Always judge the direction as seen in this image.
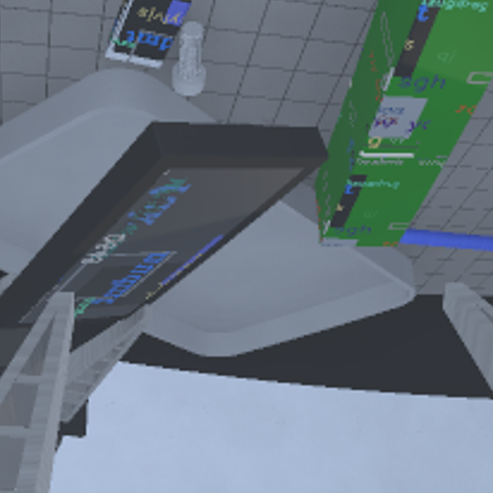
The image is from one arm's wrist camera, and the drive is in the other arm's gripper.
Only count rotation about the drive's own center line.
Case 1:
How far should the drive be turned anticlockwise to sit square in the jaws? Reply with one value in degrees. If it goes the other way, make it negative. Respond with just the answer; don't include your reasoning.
-17
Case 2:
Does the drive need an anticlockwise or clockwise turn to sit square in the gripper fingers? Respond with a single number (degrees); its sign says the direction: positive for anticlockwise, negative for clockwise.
-17
